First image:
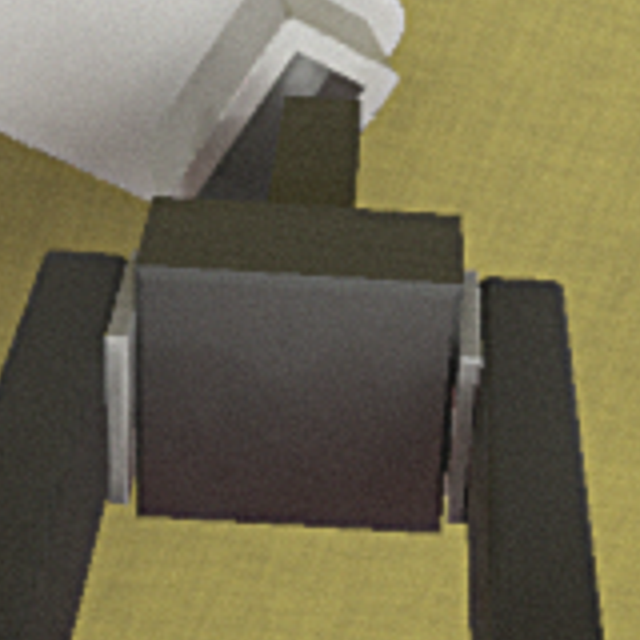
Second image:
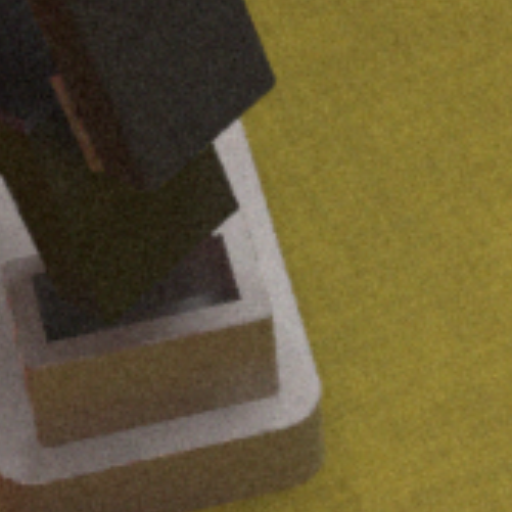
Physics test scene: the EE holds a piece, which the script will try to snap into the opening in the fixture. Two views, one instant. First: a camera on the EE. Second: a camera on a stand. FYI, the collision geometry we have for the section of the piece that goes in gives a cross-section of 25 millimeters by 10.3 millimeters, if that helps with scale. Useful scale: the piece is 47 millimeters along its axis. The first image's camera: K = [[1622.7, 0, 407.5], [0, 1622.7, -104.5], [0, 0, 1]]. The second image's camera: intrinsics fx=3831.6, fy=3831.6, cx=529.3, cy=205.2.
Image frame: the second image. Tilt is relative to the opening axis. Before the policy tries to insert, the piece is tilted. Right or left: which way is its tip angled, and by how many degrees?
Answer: Right, 12 degrees

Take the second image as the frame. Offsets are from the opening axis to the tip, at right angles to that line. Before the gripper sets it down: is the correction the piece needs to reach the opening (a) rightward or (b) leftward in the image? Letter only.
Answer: b

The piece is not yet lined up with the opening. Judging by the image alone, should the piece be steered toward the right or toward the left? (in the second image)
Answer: Toward the left

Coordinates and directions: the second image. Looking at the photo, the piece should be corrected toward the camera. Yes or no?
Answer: No

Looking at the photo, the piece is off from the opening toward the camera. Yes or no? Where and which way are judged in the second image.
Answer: Yes

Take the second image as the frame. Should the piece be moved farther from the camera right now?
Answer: Yes

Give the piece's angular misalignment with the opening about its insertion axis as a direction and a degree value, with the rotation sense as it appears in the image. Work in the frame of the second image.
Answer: anticlockwise 32 deg

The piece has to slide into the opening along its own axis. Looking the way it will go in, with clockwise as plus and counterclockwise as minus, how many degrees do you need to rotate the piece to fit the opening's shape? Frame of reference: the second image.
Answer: +32°

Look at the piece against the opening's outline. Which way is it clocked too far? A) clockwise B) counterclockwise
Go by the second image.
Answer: B

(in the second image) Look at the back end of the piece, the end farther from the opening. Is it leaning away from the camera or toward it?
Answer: Away
